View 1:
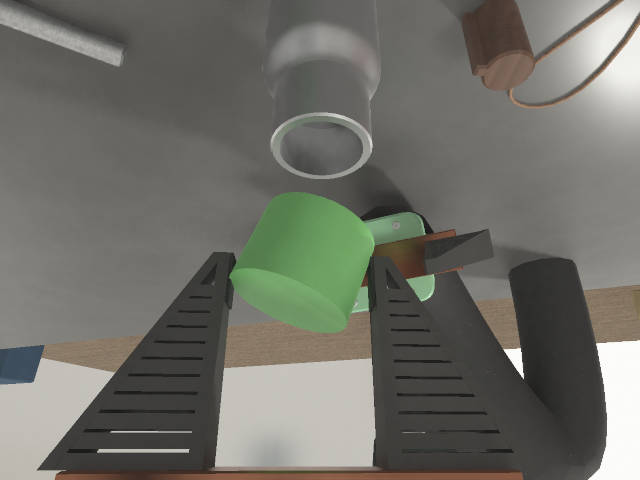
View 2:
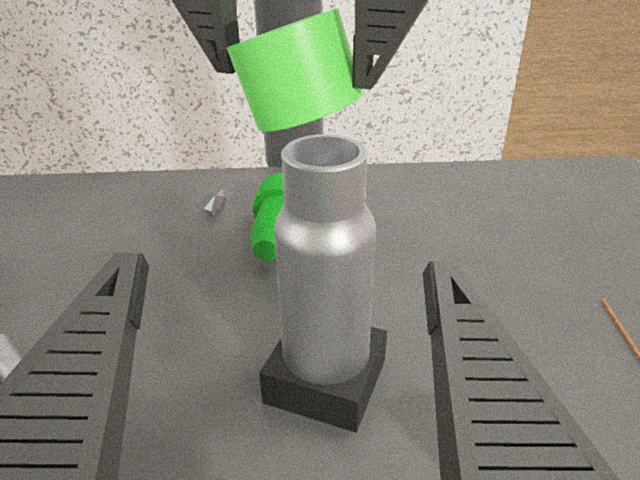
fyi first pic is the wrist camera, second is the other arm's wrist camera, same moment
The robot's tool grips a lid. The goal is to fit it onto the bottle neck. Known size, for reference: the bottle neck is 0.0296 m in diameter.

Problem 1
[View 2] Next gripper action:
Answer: Swing the lid's rear end 17.7° right and 10.9° towards the camera, pivoting on its leading end. Move the lid 4.4 mm right and 12.4 mm away from the camera. Then guide it straight on.
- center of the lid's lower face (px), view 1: [319, 230]
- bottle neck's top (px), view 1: [321, 150]
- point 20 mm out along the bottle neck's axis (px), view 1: [320, 210]
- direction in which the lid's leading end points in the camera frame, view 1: [0.34, -0.80, 0.49]
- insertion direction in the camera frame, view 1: [0.00, -0.90, 0.45]
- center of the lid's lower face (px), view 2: [310, 111]
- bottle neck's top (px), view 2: [324, 150]
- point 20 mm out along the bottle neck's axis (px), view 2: [324, 93]
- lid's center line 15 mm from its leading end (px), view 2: [293, 62]
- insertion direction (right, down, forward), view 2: [0.01, 0.83, 0.56]
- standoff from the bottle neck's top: 19.0 mm
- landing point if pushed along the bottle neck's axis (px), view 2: [311, 167]
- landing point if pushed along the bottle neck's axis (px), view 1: [320, 177]
